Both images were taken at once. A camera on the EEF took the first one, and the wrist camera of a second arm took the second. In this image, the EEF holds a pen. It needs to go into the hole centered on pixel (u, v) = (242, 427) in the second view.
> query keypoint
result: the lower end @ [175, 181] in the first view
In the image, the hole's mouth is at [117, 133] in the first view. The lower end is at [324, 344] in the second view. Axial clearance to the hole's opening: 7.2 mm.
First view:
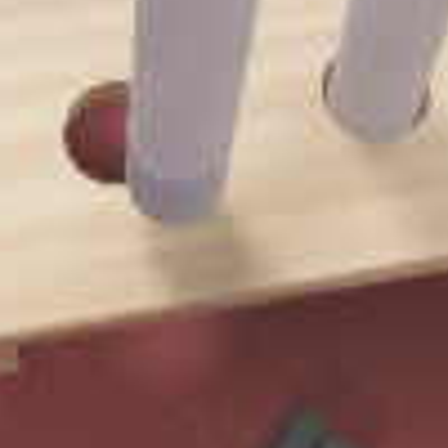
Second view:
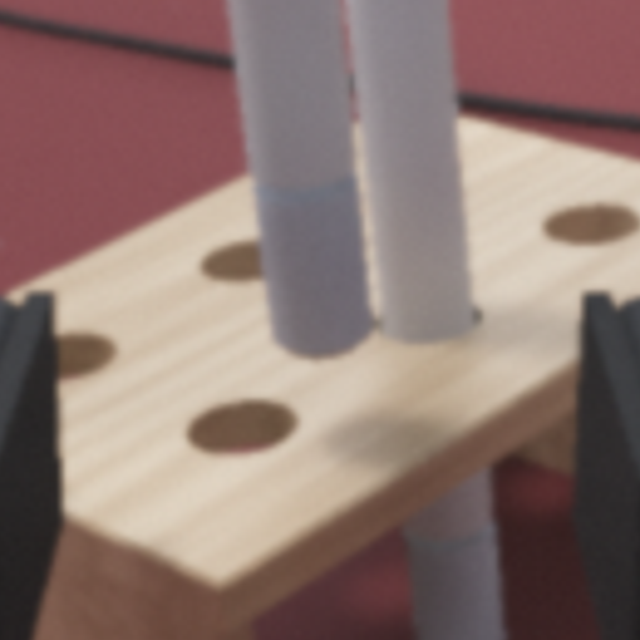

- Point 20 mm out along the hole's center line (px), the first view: [115, 53]
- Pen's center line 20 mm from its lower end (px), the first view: [185, 97]
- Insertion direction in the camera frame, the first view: [-0.02, 0.32, 0.95]
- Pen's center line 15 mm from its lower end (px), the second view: [300, 143]
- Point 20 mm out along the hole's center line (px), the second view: [205, 173]
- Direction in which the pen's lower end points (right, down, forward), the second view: [0.10, 0.88, 0.46]
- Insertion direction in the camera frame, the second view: [0.11, 0.87, 0.49]
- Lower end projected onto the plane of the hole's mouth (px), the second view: [335, 432]
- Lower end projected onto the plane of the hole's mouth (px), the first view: [173, 205]
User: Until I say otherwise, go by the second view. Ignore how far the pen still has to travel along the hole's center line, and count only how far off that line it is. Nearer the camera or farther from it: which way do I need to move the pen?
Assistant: Farther from it.
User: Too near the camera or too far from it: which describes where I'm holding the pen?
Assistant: Too near the camera.
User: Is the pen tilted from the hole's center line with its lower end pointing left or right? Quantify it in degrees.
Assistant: 0.4° left
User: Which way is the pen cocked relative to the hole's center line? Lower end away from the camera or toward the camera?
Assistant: Toward
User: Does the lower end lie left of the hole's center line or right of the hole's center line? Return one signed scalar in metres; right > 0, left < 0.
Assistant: +0.007
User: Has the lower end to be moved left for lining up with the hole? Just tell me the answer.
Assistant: Yes
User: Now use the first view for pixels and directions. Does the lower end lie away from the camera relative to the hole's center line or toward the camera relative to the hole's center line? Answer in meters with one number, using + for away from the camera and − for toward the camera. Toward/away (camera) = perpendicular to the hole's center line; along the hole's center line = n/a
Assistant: -0.006
